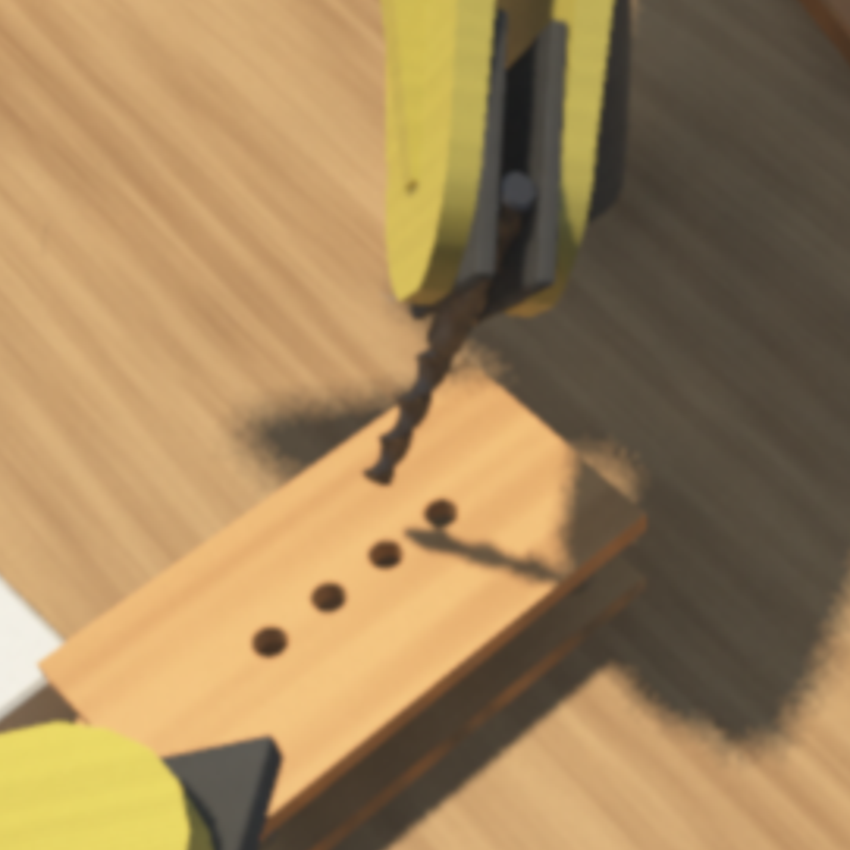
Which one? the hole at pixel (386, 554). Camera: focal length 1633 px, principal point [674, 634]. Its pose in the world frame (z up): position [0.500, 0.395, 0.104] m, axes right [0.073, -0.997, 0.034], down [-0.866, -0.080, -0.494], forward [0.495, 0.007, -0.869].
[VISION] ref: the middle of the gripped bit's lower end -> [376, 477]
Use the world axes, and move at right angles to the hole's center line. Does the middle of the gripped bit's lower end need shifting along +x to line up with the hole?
No
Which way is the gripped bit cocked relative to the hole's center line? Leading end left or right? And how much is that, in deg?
16.3° left
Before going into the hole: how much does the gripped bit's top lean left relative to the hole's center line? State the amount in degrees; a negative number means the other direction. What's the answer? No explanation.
-16.3
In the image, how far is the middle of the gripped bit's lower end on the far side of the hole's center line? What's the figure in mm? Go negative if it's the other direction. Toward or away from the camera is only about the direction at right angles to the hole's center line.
2.9
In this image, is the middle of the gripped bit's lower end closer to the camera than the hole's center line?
No
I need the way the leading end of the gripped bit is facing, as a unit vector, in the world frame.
[0.12, 0.34, -0.93]
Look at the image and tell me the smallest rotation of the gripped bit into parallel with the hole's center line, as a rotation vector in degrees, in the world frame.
[-20, 7, 0]
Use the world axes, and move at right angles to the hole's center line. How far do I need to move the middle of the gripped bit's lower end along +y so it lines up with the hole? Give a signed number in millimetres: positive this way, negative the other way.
-0.3
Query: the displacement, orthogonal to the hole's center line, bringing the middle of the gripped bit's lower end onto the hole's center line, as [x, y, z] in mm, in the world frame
[-3.0, -0.3, 0.0]
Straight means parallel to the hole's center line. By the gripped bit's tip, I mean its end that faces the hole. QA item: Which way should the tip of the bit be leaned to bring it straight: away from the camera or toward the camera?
The tip should be leaned 13.7° toward the camera.
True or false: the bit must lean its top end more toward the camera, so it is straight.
False
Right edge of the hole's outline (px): [403, 550]
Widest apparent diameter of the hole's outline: 35 px
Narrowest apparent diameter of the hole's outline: 29 px
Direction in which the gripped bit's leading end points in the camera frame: [-0.36, 0.33, 0.87]
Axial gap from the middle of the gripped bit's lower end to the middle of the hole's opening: 8.8 mm
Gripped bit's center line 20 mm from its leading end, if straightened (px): [347, 340]
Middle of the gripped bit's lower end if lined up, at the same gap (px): [374, 504]
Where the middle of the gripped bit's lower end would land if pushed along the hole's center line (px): [387, 528]
